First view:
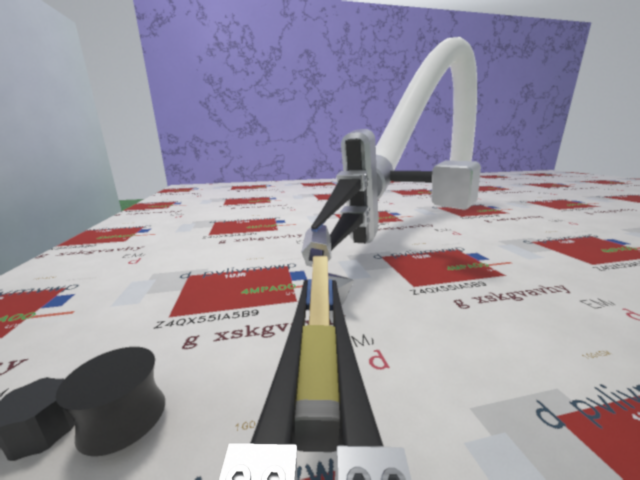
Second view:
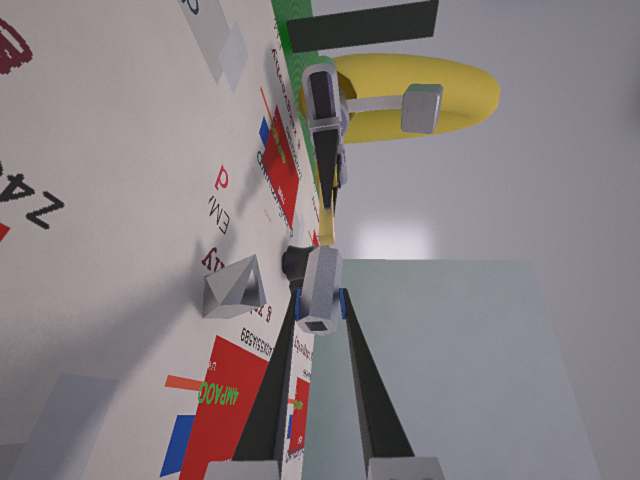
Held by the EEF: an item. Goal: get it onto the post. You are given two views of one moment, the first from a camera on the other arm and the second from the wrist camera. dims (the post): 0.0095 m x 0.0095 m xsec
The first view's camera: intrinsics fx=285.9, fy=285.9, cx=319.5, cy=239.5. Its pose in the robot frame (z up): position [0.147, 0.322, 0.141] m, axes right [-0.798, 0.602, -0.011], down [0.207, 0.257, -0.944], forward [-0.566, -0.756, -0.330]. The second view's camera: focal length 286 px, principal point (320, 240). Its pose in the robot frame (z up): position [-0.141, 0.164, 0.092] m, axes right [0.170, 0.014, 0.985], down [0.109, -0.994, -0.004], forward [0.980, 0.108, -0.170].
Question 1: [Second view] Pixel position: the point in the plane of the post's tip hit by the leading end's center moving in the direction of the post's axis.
(326, 243)
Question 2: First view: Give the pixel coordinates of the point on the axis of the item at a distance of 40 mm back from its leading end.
(317, 237)
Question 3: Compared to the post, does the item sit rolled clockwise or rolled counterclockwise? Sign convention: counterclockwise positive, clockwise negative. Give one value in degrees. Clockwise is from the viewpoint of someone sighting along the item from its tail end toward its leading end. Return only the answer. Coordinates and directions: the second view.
11
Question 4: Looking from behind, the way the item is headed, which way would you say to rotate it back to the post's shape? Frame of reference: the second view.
Clockwise.
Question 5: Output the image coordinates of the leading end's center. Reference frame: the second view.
(326, 256)
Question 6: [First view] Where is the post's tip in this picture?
(320, 262)
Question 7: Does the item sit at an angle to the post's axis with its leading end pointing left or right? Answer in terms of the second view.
right
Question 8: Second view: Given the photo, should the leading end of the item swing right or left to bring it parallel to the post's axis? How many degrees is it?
left, 6°
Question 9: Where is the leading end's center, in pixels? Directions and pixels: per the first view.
(316, 255)
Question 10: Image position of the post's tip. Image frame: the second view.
(326, 240)
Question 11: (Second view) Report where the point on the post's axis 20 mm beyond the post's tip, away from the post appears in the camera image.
(326, 263)
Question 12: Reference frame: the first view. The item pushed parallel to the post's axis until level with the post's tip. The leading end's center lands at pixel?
(315, 263)
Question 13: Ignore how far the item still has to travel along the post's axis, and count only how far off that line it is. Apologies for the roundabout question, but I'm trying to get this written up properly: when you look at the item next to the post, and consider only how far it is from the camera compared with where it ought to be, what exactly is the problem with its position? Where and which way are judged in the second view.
It's too far from the camera
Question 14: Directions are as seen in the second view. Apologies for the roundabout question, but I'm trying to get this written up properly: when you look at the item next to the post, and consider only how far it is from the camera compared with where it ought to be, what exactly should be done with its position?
Move it closer to the camera
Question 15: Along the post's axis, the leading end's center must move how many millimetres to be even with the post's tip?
11.6 mm
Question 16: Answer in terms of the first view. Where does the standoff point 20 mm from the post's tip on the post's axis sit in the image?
(320, 249)
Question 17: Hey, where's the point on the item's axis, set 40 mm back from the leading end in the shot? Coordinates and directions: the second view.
(318, 312)
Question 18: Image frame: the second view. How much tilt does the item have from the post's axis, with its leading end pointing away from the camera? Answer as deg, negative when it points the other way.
0
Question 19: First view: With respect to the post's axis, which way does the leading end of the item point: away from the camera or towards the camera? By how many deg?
towards, 6°
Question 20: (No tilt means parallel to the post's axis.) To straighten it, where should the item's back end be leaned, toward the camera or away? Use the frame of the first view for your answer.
It should be leaned toward the camera.
